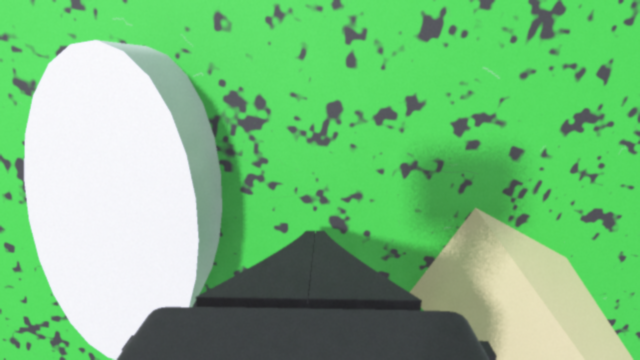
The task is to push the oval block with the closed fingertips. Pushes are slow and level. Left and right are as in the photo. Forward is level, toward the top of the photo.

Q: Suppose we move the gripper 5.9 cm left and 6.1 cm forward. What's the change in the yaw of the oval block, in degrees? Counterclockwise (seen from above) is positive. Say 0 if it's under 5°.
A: 18

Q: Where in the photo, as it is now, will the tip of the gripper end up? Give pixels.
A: [171, 113]

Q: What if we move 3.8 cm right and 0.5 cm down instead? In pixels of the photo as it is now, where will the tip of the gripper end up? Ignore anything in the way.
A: [393, 240]

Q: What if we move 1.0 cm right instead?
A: [336, 244]
